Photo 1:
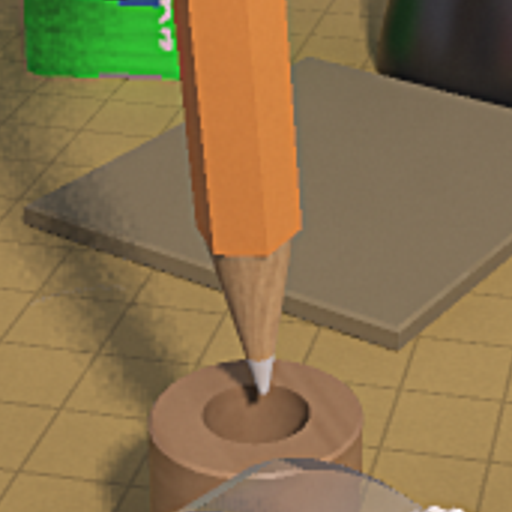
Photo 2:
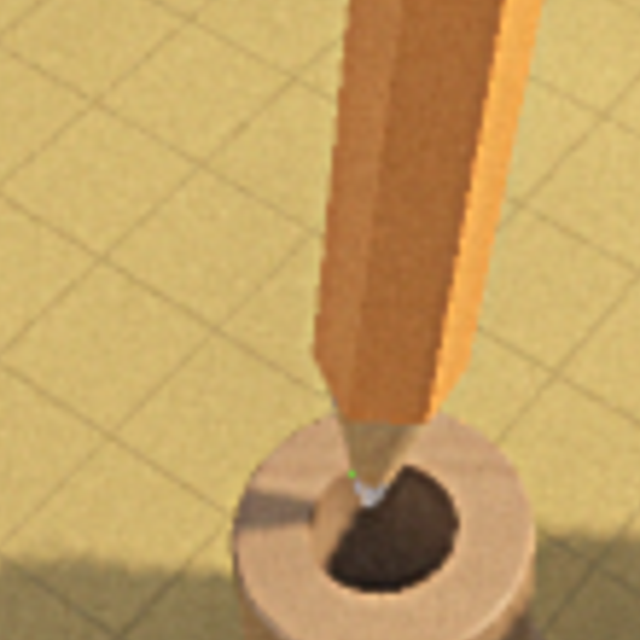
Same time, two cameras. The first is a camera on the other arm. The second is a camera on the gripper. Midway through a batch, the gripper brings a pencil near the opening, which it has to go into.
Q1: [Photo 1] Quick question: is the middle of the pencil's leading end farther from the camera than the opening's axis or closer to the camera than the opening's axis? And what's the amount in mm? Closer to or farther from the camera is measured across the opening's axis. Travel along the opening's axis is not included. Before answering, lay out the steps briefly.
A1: Photo 1: leading end at [263, 390], opening at [256, 413]
Photo 2: leading end at [368, 499], opening at [382, 526]
Let g be the gap along the axis, d the offset away from photo 1's camera, and s the offset to the right in photo 1
s ≈ 0.7 mm
In photo 1 it looks 2.2 mm out along the axis: 0.84 g + 0.54 d = 2.2
In photo 2 it looks -0.9 mm across the axis (right is positive): -0.89 d + 0.45 s = -0.9
Solving: g = 1.7 mm, d = 1.4 mm
Answer: Farther, 1.4 mm
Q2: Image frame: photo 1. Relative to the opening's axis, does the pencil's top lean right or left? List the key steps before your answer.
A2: Leading end at [263, 390]
30 mm back along its center line: [241, 145]
If it were straight, that would be at [264, 122]
The difference has a component of 23.0 px left
At about 10.55 px/mm, that's 23.0 / 10.55 = 2.2 mm
Its top leans asin(2.2 / 30) = 4° that way, so its leading end points right
Answer: Left
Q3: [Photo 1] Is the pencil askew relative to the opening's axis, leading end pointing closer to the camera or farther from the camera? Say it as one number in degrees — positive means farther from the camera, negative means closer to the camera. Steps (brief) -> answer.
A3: Leading end at [263, 390]
30 mm back along its center line: [241, 145]
If it were straight, that would be at [264, 122]
The difference has a component of 19.4 px closer to the camera
At about 4.29 px/mm, that's 19.4 / 4.29 = 4.5 mm
Its top leans asin(4.5 / 30) = 9° that way, so its leading end points farther from the camera
Answer: 9
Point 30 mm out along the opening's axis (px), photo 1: [257, 145]
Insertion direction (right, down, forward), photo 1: [-0.05, 0.94, 0.34]
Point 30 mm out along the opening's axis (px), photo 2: [365, 268]
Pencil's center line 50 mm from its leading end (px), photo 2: [429, 106]
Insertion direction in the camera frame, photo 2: [-0.03, 0.73, 0.69]
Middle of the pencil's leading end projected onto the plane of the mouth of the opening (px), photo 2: [369, 513]
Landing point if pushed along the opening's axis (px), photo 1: [263, 405]
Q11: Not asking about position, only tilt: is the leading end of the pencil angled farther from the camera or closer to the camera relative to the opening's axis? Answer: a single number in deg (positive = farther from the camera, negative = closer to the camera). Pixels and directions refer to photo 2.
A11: 8
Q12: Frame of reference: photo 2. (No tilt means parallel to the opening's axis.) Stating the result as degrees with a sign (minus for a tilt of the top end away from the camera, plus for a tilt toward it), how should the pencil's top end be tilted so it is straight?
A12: -8°
